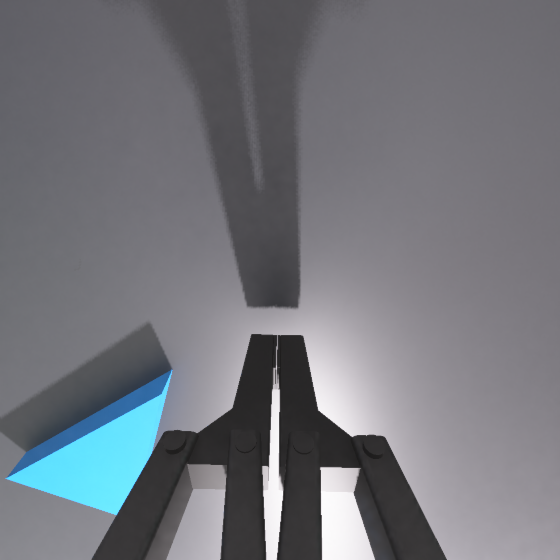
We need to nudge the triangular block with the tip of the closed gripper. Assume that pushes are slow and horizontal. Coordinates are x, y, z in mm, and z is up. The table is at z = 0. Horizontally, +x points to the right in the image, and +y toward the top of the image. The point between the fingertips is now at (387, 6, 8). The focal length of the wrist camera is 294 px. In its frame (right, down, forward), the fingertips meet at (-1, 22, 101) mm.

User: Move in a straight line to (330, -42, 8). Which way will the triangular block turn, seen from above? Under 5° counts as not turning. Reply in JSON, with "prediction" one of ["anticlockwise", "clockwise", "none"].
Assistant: {"prediction": "anticlockwise"}

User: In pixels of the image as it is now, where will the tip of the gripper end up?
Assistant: (141, 432)

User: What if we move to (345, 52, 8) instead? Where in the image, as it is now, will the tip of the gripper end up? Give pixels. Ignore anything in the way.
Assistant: (120, 212)
